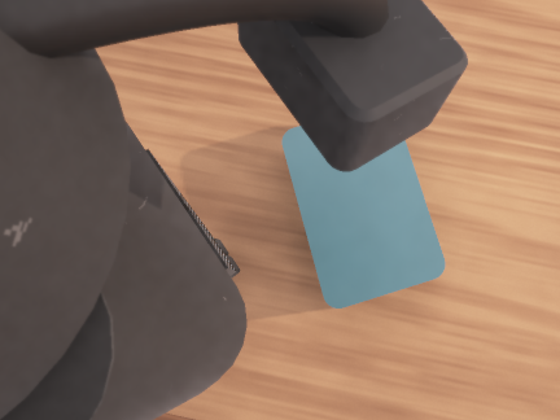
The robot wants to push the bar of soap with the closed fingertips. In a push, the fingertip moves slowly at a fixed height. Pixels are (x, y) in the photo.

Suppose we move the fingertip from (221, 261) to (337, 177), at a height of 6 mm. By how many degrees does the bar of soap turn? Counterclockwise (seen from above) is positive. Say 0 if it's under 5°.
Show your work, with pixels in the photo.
In the photo, it goes mostly right.
The center of mass is at (362, 205).
The push's line passes above the center of mass.
Pushing right, above the center of mass, turns it clockwise.
Answer: -21
